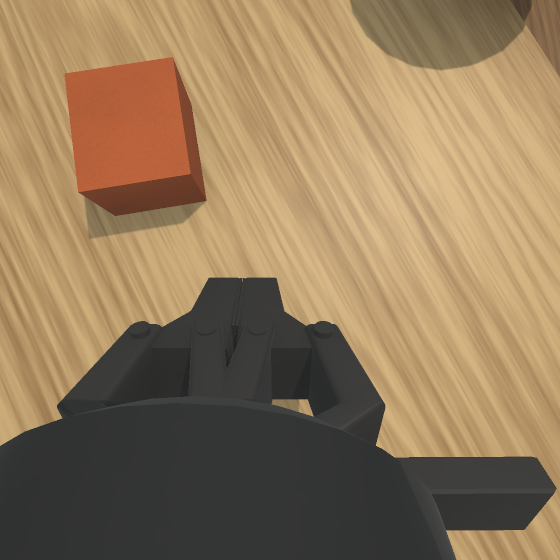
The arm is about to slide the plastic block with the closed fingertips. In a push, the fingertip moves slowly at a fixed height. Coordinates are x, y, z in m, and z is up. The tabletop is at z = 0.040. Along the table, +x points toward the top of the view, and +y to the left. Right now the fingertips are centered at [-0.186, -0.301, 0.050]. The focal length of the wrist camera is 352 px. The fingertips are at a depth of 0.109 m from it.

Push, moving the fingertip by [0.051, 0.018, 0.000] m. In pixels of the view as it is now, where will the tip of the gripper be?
[189, 143]

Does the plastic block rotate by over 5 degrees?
Yes
